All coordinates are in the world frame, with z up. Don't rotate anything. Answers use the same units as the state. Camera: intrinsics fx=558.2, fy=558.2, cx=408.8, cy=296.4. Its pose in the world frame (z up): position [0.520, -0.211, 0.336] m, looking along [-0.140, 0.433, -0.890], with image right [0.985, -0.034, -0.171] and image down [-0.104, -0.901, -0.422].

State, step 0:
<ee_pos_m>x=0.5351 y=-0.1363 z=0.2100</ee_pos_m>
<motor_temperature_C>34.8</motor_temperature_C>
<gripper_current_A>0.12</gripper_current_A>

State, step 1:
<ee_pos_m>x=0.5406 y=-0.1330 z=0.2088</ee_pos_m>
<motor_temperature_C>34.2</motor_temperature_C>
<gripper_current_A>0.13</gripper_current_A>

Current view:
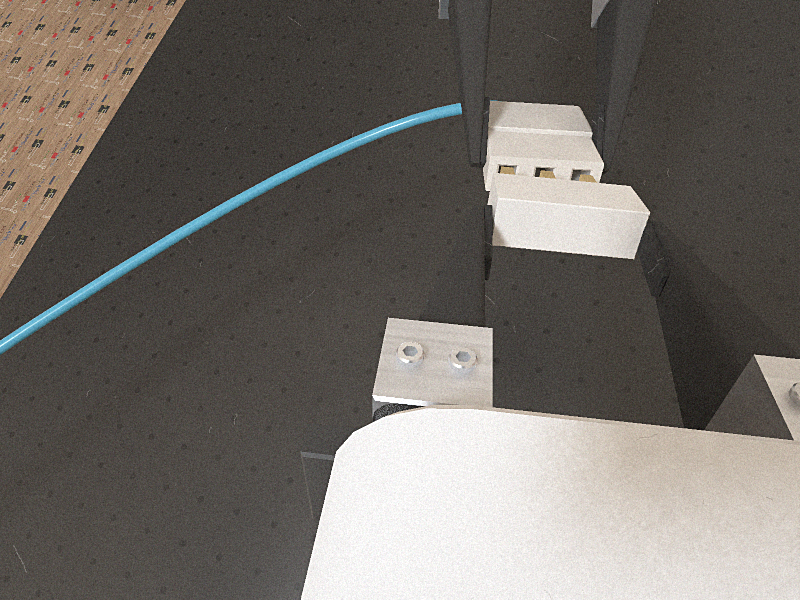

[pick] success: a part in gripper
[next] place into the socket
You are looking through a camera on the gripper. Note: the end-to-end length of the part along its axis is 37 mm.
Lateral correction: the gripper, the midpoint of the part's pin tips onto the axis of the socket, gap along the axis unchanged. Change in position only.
x=0.0009 y=-0.0027 z=-0.0056
